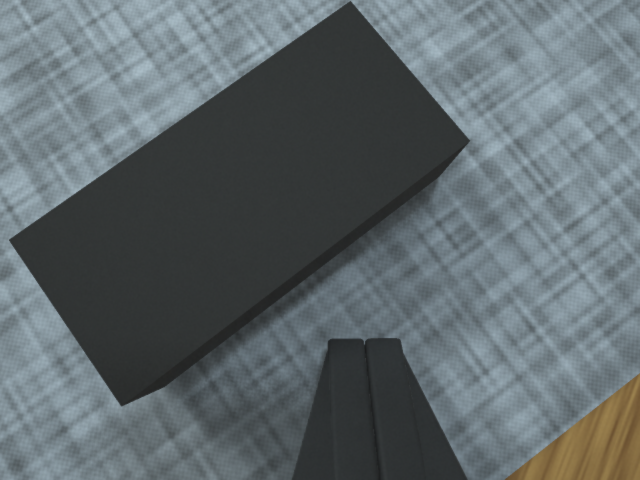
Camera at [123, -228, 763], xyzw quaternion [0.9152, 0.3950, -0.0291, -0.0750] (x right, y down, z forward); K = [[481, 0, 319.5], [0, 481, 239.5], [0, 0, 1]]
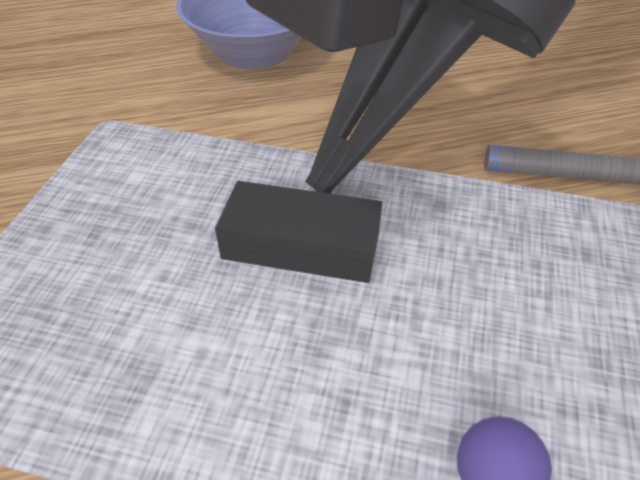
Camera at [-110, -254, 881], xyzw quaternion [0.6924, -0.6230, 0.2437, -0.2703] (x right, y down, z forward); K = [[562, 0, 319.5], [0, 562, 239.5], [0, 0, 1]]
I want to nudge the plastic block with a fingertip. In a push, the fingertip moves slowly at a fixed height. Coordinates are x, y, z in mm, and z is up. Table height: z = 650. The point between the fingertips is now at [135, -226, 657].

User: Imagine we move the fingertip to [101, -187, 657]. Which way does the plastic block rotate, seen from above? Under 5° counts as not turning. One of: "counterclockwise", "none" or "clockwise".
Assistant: counterclockwise

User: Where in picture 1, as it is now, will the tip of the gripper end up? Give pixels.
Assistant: [383, 123]

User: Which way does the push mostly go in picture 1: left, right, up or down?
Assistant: up
